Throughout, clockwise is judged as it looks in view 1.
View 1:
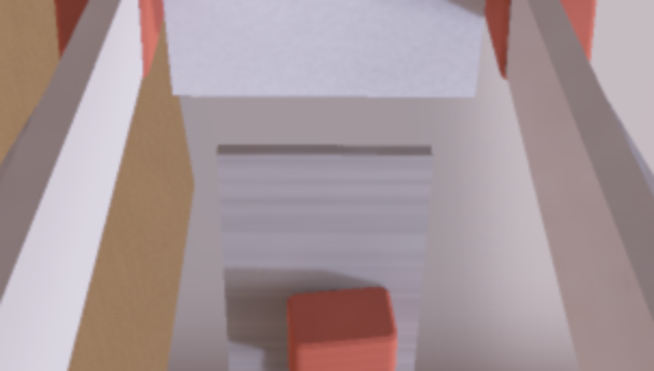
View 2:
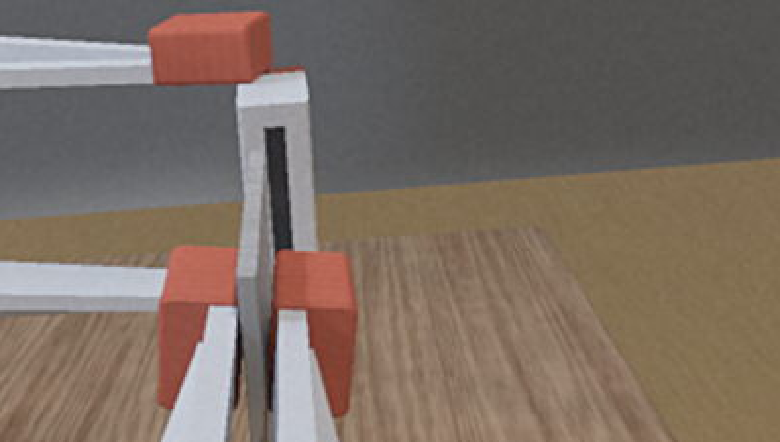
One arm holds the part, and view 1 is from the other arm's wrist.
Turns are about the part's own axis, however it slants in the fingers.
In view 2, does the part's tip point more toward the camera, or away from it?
Away
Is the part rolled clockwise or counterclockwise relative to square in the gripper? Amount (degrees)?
Clockwise, 6 deg
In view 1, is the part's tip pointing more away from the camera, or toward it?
Toward
